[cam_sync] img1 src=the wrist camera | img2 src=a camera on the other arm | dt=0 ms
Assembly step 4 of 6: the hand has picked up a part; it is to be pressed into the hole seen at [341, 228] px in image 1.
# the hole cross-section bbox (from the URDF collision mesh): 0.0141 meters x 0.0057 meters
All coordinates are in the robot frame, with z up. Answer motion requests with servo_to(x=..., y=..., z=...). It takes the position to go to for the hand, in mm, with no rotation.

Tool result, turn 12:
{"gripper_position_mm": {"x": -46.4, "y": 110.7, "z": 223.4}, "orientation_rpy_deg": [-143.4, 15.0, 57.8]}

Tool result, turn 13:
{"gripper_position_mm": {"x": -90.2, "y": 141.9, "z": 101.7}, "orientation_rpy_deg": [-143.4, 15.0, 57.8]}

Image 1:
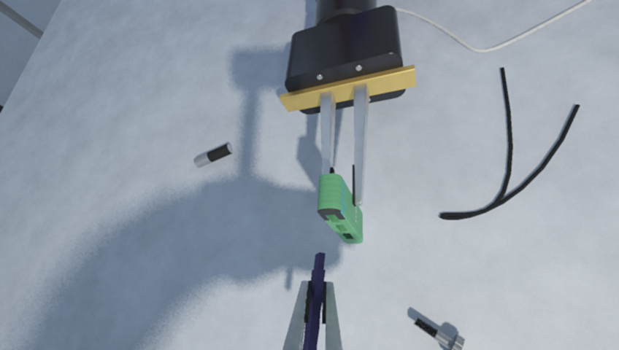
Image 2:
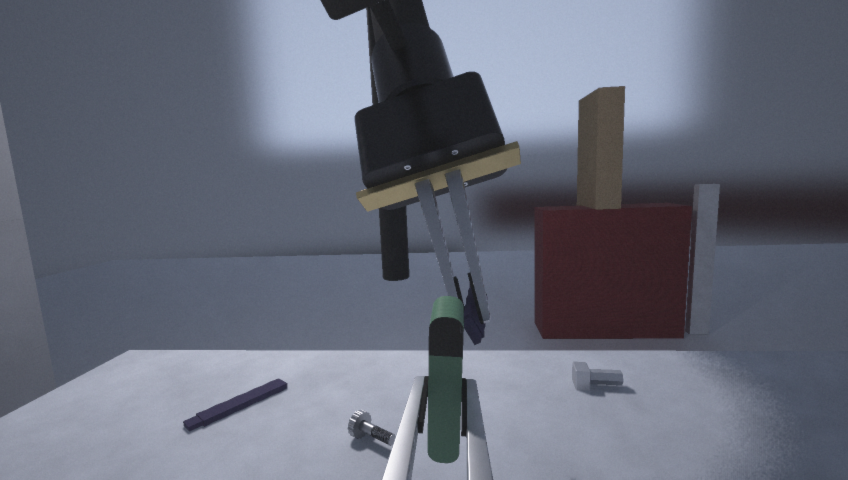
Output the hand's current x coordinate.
-90.2
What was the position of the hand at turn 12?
{"x": -46.4, "y": 110.7, "z": 223.4}
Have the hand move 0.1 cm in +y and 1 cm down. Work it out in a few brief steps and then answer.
Now at {"x": -90.2, "y": 141.9, "z": 101.7}
Move by {"x": 0.0, "y": 1.0, "z": -10.0}
x: -90.2 + 0.0 = -90.2
y: 141.9 + 1.0 = 142.9
z: 101.7 - 10.0 = 91.7
Final answer: servo_to(x=-90.2, y=142.9, z=91.7)
